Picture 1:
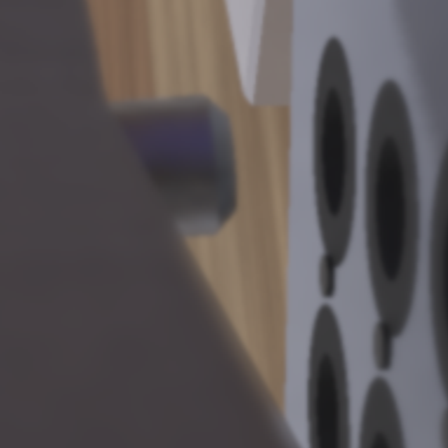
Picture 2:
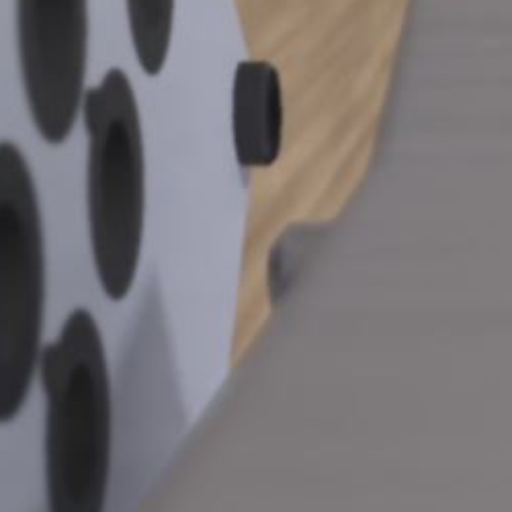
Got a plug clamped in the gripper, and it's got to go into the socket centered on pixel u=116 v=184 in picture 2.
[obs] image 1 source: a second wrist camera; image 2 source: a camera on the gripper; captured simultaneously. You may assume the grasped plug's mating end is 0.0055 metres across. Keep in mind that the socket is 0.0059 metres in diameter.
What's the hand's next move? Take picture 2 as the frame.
Tilt the plug's back end 4 deg toward the bottom of the picture and 3 deg to the far side, pivoting on its tip. Shift the plug 4.6 mm toward the top of the picture. Then slide it straight in.
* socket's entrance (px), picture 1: [391, 208]
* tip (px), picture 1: [230, 162]
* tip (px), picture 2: [277, 284]
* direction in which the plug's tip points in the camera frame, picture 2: [-1.00, 0.08, 0.02]
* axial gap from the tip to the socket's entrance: 7.1 mm
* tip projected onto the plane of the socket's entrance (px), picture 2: [118, 285]
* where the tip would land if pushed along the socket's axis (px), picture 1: [412, 161]
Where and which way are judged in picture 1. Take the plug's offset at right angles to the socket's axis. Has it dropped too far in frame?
No
